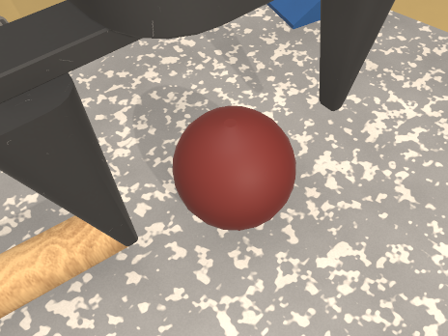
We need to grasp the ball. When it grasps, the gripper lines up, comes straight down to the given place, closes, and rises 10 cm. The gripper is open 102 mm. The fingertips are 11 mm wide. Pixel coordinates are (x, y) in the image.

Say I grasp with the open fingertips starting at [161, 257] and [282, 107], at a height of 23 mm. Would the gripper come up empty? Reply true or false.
false
